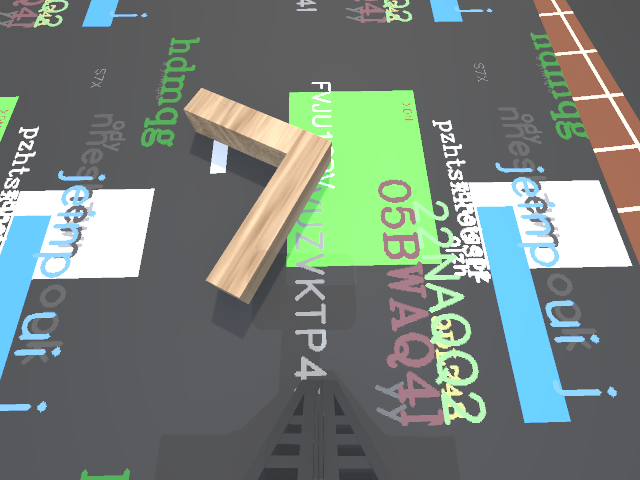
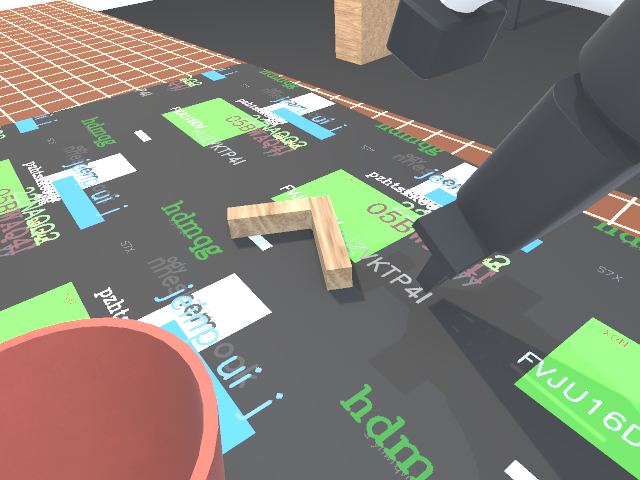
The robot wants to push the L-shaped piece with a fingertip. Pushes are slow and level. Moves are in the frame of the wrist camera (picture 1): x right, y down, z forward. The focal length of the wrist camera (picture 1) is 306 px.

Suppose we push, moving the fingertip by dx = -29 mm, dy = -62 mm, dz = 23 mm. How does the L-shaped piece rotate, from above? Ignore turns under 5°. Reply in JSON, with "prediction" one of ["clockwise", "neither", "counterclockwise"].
{"prediction": "clockwise"}
